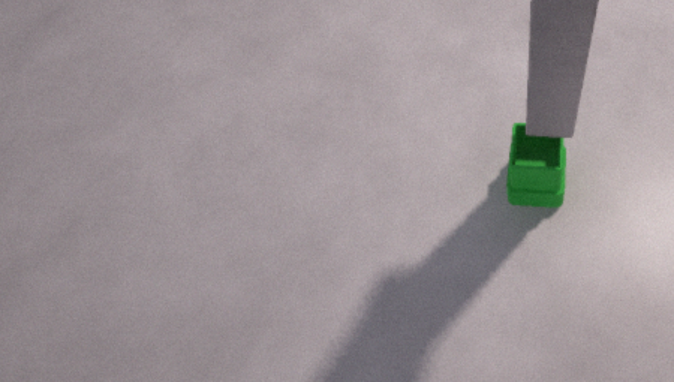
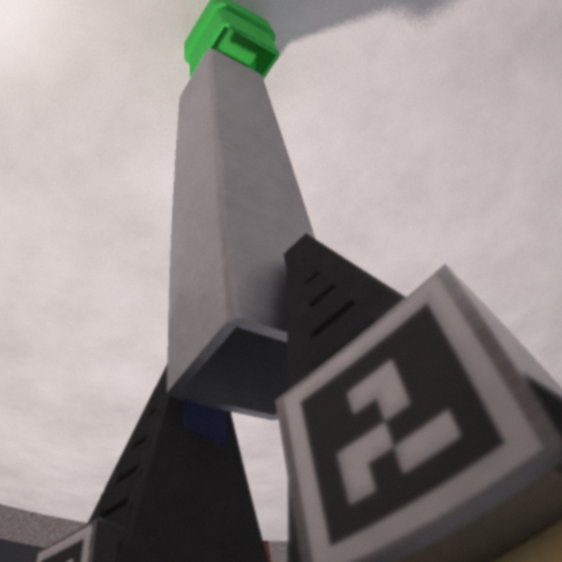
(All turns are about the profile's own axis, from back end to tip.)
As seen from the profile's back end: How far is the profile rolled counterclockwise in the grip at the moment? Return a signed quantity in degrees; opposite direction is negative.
13
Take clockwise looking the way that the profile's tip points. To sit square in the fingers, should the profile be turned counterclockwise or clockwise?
clockwise
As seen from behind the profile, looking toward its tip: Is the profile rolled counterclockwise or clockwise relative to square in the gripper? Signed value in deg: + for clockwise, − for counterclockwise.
-13
